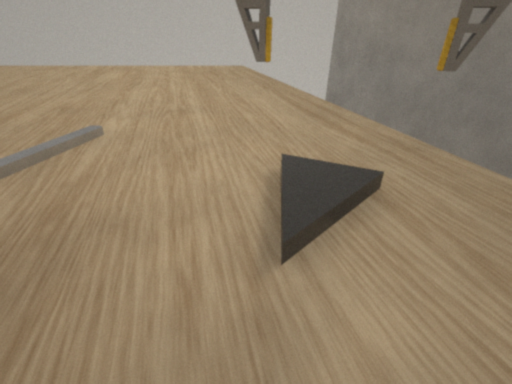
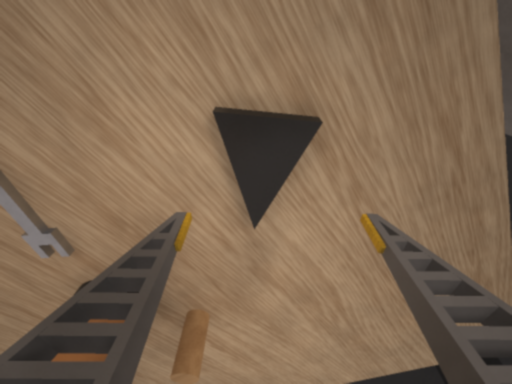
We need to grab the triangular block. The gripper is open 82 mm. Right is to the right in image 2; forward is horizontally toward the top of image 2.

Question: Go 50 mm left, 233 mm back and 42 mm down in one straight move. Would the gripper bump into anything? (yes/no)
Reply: yes
